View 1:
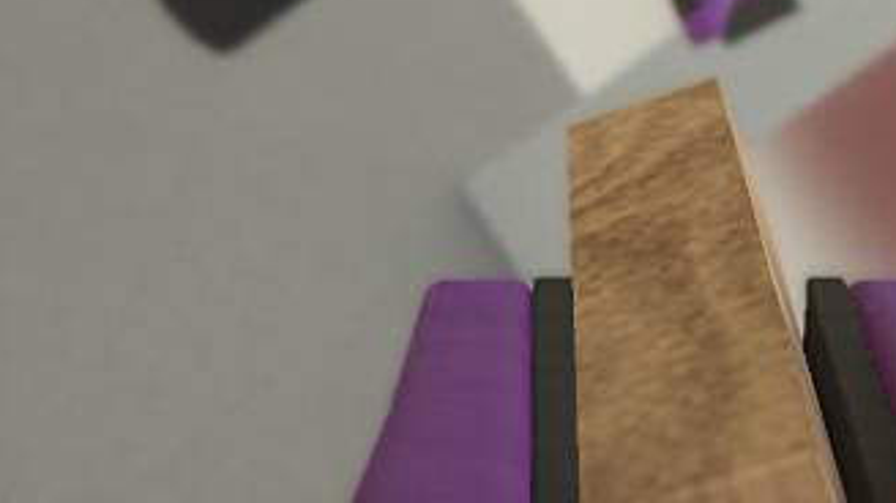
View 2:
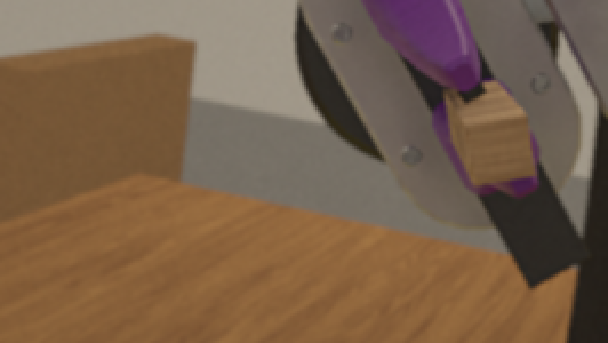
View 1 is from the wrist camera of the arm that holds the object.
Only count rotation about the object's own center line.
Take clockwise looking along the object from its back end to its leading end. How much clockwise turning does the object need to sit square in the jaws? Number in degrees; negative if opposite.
20

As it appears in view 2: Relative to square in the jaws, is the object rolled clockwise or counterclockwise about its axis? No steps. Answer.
clockwise

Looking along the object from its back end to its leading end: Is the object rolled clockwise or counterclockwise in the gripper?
counterclockwise

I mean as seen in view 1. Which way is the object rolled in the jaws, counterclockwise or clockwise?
counterclockwise
